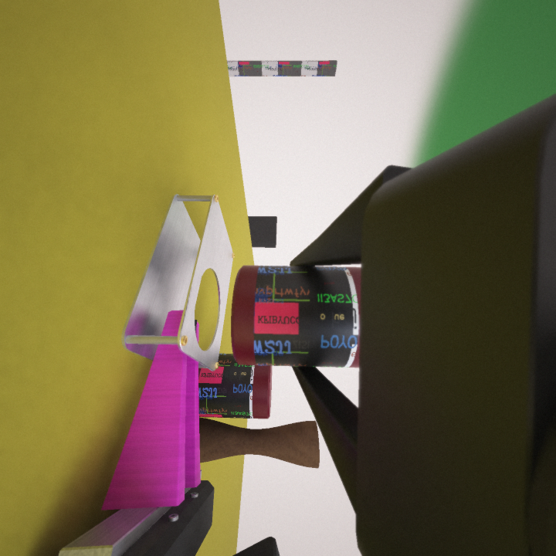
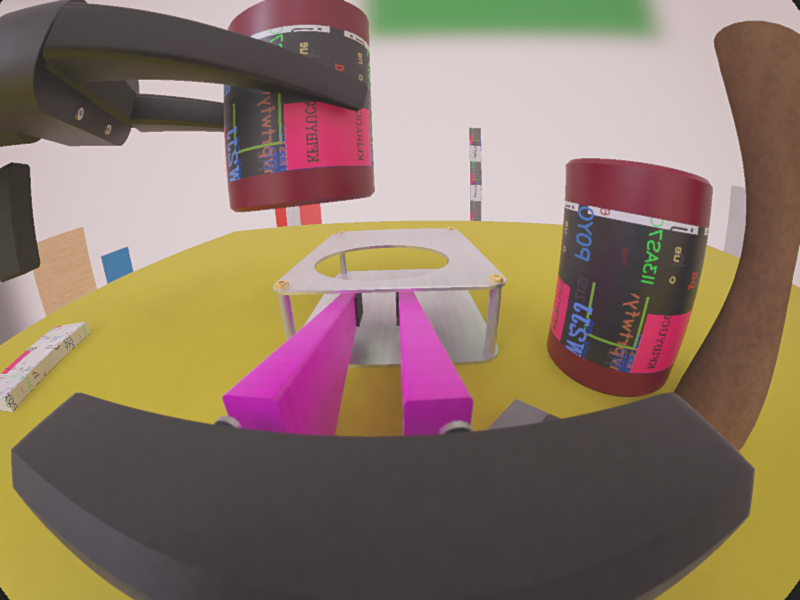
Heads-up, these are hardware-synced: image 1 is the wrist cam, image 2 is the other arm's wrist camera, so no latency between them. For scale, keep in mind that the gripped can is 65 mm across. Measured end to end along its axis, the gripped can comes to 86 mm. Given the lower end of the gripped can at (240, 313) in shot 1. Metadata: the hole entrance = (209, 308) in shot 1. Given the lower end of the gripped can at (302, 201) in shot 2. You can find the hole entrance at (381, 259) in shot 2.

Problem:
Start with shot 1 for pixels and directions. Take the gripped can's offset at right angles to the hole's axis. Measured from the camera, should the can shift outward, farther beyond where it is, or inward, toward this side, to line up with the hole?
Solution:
Outward
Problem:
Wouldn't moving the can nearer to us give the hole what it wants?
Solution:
No
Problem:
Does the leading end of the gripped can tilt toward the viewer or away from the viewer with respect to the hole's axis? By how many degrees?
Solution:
0°
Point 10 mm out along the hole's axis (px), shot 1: (221, 308)
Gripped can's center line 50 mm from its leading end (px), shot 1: (314, 314)
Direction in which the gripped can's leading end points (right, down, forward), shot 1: [-1.00, -0.02, 0.02]
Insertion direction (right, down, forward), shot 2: [0.04, 0.93, 0.36]
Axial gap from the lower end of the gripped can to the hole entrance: 32.3 mm
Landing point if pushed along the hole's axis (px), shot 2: (310, 271)
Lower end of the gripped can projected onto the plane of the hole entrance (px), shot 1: (193, 312)
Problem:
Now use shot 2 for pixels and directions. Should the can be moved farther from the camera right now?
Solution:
Yes
